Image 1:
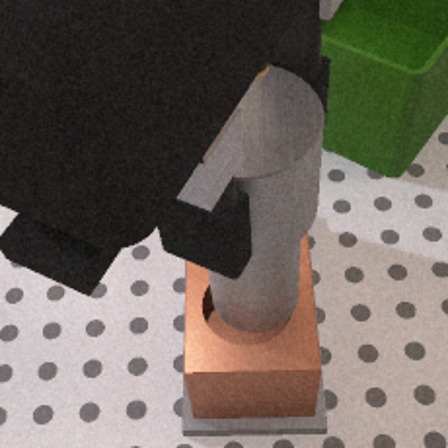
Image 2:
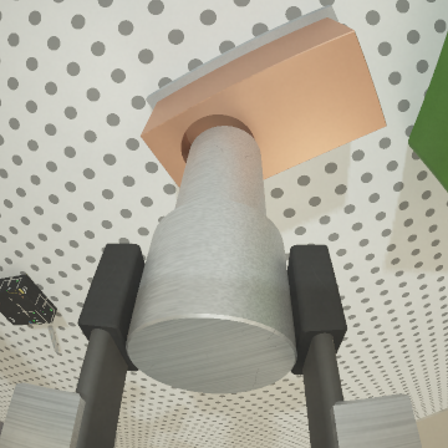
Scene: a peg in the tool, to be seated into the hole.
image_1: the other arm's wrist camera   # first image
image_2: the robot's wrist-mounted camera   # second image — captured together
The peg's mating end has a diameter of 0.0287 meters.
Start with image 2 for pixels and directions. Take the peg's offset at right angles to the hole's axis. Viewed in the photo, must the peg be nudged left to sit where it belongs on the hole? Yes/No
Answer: Yes
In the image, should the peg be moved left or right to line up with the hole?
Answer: Left
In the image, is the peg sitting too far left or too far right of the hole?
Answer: Right
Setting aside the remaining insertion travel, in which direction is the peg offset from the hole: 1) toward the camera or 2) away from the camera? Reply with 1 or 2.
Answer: 2
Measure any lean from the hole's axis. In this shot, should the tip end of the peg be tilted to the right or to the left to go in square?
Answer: It should be tilted to the left.
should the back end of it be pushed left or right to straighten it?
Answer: right
